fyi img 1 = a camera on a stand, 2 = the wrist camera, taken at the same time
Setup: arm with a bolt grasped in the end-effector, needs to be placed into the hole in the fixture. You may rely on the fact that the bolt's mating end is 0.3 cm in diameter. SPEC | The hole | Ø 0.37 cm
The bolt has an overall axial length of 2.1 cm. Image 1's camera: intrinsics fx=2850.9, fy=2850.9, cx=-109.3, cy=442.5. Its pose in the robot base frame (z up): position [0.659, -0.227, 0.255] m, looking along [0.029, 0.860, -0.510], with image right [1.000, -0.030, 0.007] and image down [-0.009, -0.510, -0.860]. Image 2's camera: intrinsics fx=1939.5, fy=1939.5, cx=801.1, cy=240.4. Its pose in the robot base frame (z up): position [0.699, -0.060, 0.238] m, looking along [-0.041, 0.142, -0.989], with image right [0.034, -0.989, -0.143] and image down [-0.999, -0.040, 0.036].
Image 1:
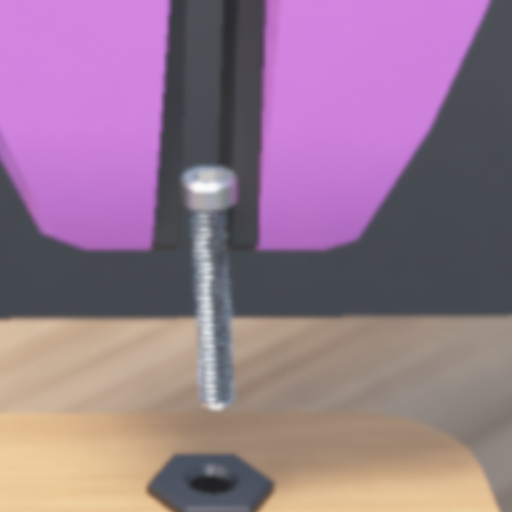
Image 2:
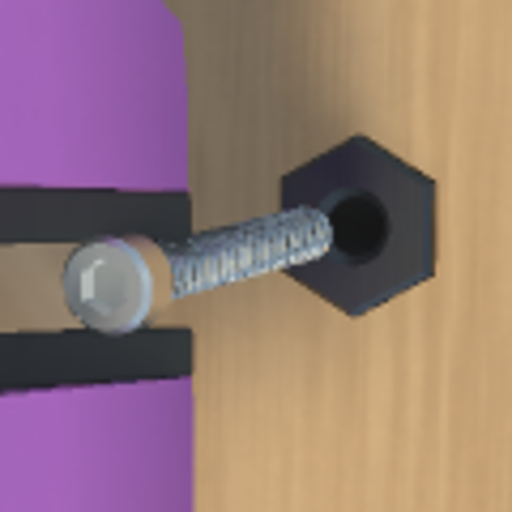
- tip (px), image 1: (217, 401)
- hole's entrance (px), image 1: (211, 479)
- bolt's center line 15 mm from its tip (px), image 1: (210, 239)
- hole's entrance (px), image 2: (351, 226)
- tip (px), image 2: (309, 232)
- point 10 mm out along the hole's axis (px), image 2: (285, 231)
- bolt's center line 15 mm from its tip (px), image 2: (168, 269)
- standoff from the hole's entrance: 8.2 mm
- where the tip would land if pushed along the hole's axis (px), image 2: (362, 228)
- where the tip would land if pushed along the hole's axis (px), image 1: (211, 483)
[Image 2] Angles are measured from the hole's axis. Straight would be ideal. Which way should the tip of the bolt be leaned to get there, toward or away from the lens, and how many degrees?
Away from the lens, 4.5°
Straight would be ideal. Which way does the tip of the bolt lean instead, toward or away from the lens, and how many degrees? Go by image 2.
Toward the lens, 4.5°
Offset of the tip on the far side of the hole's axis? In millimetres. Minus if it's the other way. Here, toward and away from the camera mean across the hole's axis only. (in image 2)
-0.7
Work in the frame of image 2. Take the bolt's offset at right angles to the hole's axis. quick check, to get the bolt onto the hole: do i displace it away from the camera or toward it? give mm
away from the camera, 0.7 mm
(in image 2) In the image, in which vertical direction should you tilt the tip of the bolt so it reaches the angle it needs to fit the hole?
Down
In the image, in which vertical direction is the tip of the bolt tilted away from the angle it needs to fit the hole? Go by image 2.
Up
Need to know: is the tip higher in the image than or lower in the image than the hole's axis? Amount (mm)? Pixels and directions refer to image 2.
0.2 mm lower
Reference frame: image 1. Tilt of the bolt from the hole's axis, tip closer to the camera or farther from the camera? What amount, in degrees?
3.0° closer
